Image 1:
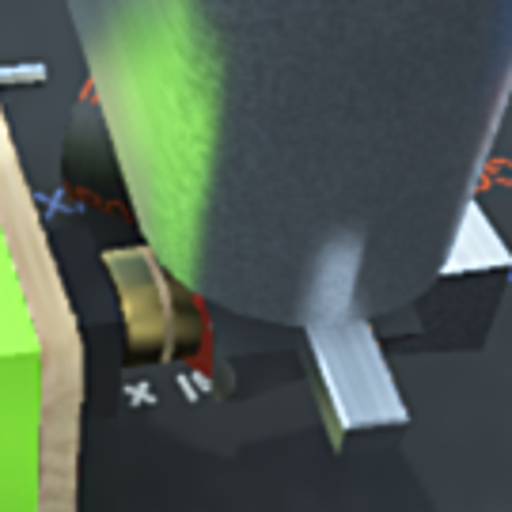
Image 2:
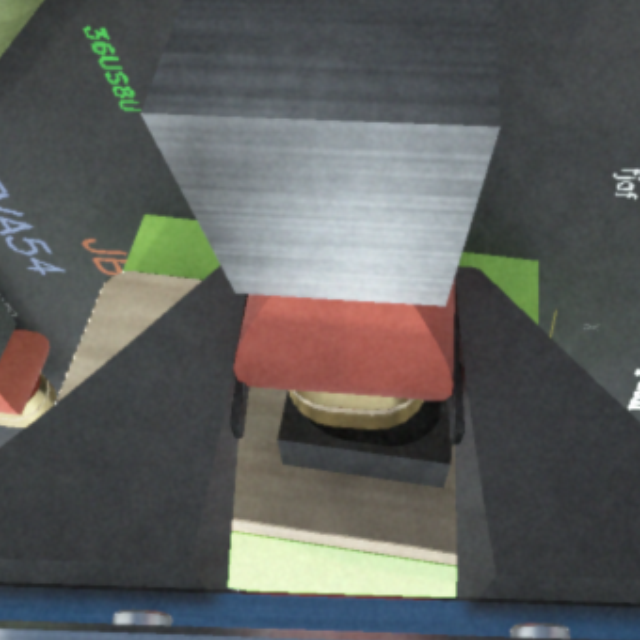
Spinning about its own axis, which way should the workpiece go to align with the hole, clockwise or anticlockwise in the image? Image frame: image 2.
It should go clockwise.

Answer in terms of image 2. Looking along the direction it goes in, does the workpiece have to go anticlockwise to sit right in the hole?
No

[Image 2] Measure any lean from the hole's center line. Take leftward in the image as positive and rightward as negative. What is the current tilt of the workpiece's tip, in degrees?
-2°

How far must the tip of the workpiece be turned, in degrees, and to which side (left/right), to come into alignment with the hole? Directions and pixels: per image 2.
2 degrees, left

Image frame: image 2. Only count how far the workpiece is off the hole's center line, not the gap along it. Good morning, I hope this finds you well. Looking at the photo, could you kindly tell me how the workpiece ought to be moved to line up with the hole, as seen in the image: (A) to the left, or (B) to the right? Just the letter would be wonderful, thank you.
B

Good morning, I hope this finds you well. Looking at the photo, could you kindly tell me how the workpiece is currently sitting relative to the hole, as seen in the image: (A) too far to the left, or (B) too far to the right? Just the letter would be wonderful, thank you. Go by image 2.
A

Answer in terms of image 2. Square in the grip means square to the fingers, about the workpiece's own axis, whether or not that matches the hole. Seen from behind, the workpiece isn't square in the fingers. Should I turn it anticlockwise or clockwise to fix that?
anticlockwise

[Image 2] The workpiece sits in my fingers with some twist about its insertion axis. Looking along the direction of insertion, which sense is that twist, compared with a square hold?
Clockwise
